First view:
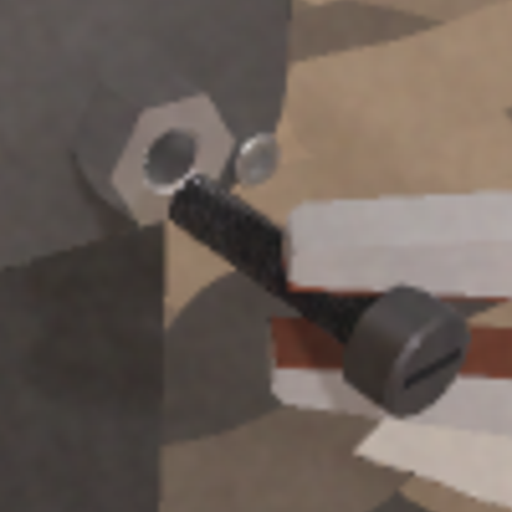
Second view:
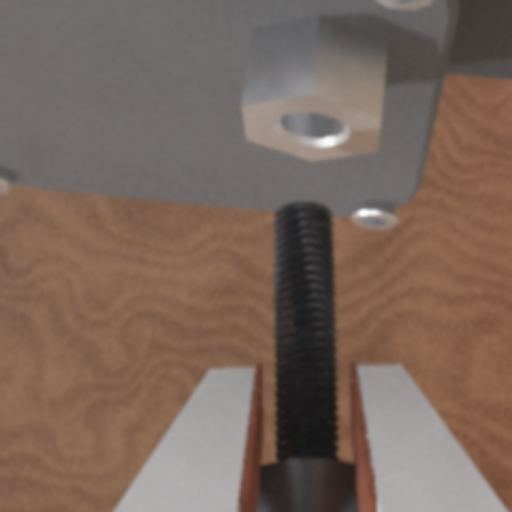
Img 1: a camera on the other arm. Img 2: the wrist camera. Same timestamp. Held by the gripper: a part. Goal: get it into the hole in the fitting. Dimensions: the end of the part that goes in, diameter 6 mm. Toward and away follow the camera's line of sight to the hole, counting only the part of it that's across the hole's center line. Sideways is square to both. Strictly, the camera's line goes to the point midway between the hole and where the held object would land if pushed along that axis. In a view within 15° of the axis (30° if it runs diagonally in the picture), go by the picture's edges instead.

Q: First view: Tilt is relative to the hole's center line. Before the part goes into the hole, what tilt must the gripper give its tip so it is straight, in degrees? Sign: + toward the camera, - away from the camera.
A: -11°
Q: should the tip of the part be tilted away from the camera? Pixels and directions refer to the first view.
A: yes
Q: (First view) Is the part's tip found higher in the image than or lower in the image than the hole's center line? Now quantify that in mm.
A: lower, 2 mm
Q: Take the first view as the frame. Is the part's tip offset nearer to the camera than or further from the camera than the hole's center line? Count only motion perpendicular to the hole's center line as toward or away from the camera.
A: nearer
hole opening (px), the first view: (173, 160)
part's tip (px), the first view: (188, 198)
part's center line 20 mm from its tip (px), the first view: (332, 298)
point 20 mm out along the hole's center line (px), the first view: (290, 243)
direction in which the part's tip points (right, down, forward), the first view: [-0.65, -0.50, 0.57]
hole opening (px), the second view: (311, 129)
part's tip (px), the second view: (303, 214)
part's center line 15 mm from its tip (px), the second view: (305, 354)
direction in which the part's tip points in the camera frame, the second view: [-0.03, -0.90, 0.44]
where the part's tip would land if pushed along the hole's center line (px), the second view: (311, 144)
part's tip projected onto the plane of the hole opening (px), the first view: (146, 168)
